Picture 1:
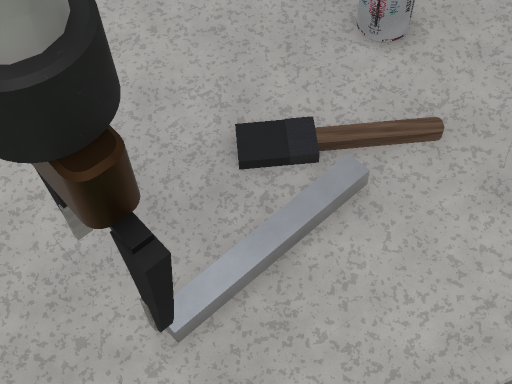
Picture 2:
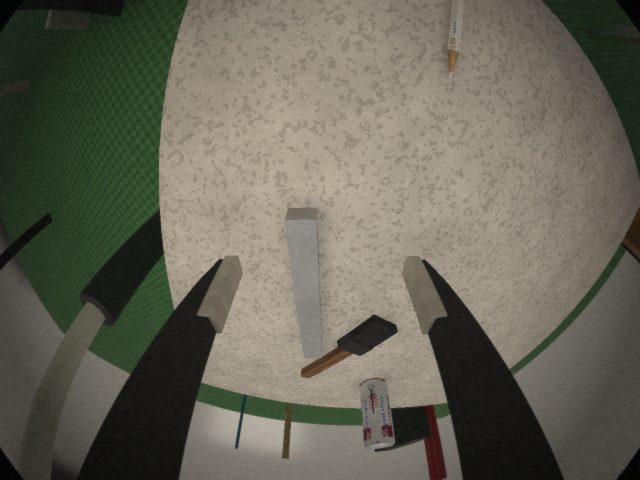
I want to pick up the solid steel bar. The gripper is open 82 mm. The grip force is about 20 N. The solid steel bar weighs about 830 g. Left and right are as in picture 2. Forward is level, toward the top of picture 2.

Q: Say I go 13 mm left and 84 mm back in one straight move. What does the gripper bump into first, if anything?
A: Nothing
